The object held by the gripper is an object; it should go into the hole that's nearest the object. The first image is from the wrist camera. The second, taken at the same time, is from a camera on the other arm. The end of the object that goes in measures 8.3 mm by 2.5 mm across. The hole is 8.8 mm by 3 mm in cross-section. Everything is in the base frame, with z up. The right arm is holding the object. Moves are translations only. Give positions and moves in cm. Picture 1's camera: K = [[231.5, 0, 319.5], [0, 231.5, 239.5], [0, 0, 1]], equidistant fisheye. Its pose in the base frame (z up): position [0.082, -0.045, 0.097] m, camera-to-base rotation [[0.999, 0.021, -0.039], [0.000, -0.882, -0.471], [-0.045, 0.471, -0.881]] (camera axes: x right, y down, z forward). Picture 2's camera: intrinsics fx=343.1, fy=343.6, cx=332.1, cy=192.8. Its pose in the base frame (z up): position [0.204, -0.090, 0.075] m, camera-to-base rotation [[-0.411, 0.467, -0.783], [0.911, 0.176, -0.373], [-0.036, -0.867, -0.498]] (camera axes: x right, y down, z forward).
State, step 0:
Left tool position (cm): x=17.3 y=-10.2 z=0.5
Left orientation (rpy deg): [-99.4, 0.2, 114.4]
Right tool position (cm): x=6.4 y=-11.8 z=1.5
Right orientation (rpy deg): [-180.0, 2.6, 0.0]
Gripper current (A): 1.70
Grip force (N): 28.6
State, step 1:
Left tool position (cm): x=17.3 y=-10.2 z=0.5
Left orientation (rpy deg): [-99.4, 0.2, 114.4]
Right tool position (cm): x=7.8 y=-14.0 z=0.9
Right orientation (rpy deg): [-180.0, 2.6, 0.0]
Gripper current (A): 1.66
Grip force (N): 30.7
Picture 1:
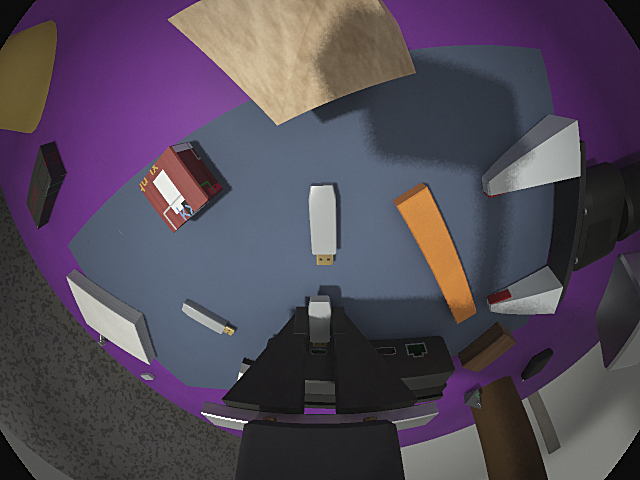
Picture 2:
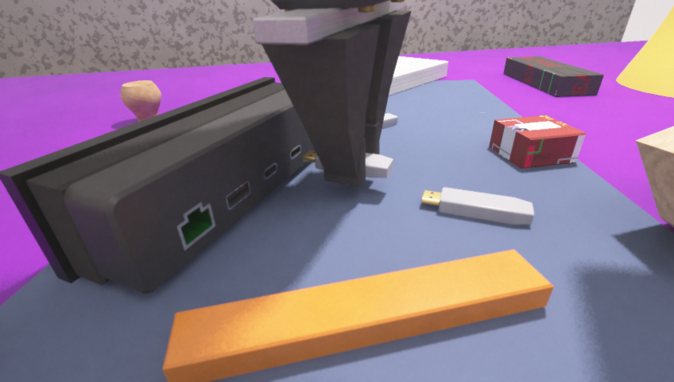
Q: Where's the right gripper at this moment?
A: x=7.8 y=-14.0 z=0.9
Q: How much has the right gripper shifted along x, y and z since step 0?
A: x=1.4 y=-2.2 z=-0.6
